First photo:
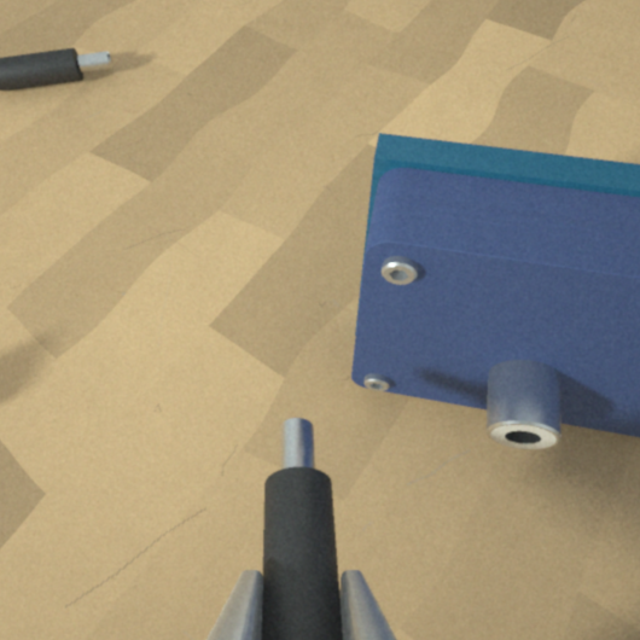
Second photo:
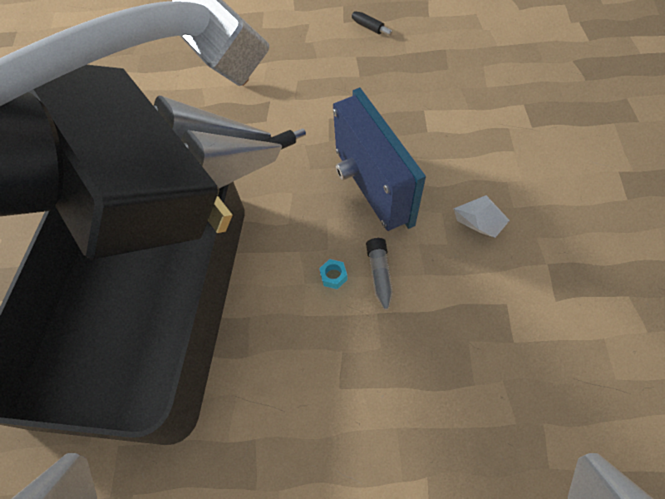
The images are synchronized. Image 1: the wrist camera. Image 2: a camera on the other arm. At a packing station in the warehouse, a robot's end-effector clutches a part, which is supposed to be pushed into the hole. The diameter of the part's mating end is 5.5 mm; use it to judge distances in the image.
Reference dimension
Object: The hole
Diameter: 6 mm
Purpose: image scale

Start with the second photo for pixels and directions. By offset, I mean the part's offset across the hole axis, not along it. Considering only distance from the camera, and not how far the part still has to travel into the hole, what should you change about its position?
Move it closer to the camera

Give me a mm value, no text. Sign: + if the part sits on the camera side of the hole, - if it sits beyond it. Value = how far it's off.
-18.1

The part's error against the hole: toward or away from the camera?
Away

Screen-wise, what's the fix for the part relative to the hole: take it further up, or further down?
Take it further down on the screen.

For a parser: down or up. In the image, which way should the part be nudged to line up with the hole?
down

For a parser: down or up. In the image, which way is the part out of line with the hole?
up

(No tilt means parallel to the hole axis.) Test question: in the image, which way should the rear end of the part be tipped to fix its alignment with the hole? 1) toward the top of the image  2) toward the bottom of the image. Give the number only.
1

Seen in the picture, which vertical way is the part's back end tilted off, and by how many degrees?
Down, 2°

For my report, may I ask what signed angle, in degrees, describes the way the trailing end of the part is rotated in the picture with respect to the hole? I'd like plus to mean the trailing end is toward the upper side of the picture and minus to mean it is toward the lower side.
-2°

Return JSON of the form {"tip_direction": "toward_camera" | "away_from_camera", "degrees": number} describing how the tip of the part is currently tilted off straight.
{"tip_direction": "away_from_camera", "degrees": 20}

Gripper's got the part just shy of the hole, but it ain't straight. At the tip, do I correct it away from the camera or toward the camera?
Toward

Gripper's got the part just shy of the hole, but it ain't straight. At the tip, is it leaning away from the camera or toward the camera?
Away
